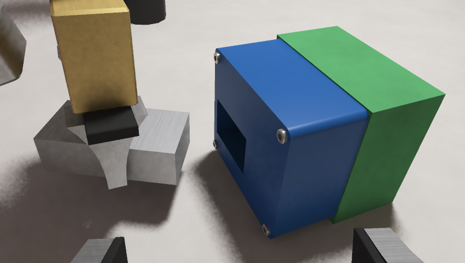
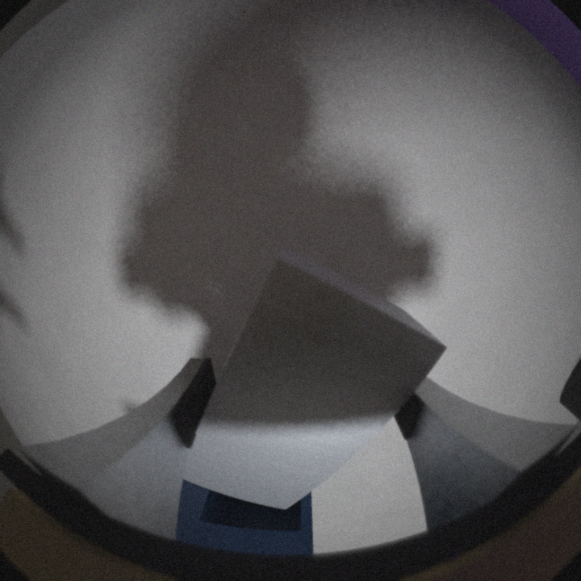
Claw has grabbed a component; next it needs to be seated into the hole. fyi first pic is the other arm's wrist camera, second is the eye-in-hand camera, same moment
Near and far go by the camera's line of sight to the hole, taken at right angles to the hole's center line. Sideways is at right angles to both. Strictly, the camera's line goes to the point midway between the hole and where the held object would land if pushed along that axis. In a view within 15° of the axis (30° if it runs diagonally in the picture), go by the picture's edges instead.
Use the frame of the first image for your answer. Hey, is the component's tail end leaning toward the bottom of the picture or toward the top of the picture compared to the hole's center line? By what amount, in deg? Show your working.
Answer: Tip at (183, 147)
50 mm back along its center line: (103, 138)
If it were straight, that would be at (97, 168)
The difference has a component of 28.4 px toward the top of the picture
At about 1.69 px/mm, that's 28.4 / 1.69 = 16.8 mm
Its tail end leans asin(16.8 / 50) = 20° that way, so its tip points toward the bottom of the picture
Answer: Up, 20°
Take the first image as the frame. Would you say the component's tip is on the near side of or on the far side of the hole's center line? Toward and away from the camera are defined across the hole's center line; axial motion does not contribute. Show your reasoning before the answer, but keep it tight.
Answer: The first image: tip at (183, 147), hole at (229, 135)
The second image: tip at (237, 471), hole at (252, 503)
Let g be the gap along the axis, d the offset away from the first image's camera, and s the offset downward in the first image
s ≈ 0.4 mm
In the first image it looks 29.5 mm out along the axis: 0.95 g + 0.33 d = 29.5
In the second image it looks -1.2 mm across the axis (right is positive): 0.95 d - 0.31 s = -1.2
Solving: g = 31.4 mm, d = -1.1 mm
Answer: Near side
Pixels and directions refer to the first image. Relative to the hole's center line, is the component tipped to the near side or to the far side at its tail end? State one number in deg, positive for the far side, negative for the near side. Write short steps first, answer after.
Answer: If it were straight, the component would be seen about 79° from end-on
It's seen about 100° from end-on
Its tail end leans 100 - 79 = 21° to the far side, so its tip points to the near side
Answer: +21
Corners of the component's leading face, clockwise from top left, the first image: (189, 112), (189, 142), (176, 185), (174, 153)
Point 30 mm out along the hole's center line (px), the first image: (185, 146)
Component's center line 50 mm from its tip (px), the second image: (300, 387)
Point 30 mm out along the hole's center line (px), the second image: (241, 472)
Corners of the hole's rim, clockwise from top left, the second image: (213, 475), (301, 481), (301, 530), (199, 520)
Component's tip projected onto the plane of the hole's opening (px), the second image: (250, 504)
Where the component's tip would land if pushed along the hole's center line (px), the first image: (230, 135)
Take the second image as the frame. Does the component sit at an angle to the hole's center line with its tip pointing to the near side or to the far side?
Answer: Far side
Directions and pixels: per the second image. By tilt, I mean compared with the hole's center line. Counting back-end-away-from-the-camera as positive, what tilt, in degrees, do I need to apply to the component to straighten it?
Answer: 14 degrees
